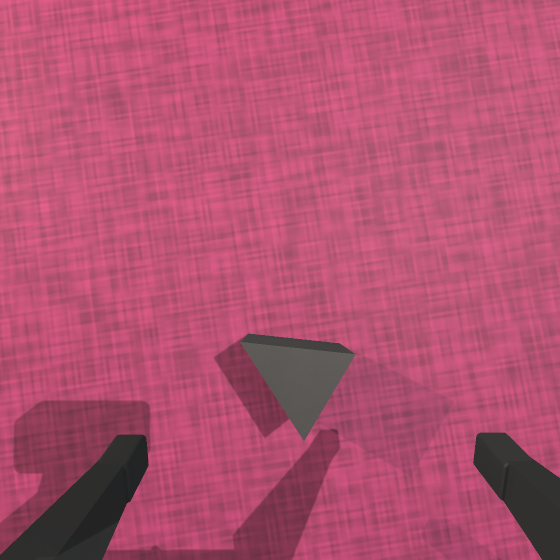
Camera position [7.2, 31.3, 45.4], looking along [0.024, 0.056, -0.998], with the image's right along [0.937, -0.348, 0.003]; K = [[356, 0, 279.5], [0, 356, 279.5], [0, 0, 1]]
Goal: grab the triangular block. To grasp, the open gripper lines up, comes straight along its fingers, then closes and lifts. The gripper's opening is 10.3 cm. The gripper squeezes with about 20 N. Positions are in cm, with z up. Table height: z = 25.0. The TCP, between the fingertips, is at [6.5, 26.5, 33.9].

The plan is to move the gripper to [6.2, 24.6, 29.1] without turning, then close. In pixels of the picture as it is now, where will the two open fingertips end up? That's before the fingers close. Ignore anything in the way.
[195, 448] and [425, 447]

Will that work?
No

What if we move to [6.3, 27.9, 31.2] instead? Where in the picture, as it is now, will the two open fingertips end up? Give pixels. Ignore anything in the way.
[155, 392] and [418, 390]

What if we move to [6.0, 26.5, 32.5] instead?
[147, 441] and [438, 439]
